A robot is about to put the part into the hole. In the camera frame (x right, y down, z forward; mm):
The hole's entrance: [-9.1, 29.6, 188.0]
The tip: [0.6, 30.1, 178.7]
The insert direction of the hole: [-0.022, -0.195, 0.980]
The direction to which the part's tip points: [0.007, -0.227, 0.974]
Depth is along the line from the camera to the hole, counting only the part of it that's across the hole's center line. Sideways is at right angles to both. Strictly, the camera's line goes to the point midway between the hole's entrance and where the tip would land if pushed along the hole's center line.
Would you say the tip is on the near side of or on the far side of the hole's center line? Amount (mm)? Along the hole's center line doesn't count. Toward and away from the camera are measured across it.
near side, 1 mm
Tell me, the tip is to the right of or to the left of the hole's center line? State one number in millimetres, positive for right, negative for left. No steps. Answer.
10
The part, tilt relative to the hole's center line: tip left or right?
right
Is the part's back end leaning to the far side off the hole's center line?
yes
